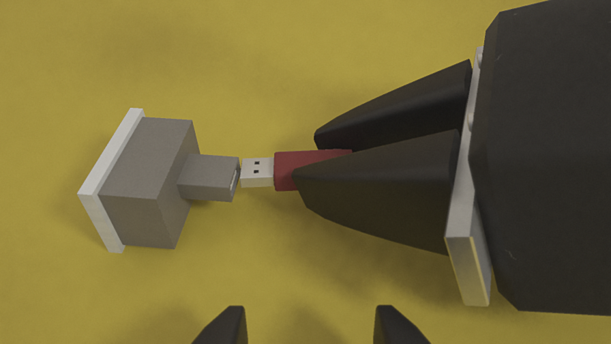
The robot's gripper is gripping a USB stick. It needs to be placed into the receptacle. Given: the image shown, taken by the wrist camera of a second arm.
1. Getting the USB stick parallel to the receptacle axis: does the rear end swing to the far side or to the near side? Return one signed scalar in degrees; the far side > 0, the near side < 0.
-6

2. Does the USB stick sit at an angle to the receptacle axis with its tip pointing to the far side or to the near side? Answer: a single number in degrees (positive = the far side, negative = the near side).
-6

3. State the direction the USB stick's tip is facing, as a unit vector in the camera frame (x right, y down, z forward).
[-1.00, 0.04, -0.01]

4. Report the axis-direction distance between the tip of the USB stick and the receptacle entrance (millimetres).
1.1

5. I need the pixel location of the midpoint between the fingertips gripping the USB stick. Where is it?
[310, 167]

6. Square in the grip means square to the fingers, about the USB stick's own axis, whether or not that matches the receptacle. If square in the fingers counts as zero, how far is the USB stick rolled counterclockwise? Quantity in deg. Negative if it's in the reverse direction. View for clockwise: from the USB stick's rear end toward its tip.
-4

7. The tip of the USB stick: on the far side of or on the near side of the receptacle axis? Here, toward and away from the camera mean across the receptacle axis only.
Far side

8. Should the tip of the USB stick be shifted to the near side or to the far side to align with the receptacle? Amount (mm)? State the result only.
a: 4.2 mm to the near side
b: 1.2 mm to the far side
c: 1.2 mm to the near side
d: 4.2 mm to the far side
a

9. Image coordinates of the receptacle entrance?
[235, 179]

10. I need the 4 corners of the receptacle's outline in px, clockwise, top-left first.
[238, 161], [239, 171], [232, 197], [230, 187]

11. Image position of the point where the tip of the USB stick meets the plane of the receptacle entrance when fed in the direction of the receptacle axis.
[238, 172]

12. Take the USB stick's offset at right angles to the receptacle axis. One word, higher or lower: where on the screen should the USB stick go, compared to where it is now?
lower

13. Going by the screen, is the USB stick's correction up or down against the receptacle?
The correction is down on the screen.

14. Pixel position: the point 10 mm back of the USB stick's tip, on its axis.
[269, 171]

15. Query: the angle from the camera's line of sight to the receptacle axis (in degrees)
76

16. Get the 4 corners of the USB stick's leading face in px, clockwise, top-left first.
[242, 158], [243, 168], [240, 188], [239, 178]

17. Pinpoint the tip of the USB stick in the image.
[241, 172]

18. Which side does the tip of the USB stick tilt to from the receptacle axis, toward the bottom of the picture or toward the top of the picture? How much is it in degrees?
7° down

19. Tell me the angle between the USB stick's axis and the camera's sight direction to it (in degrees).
83
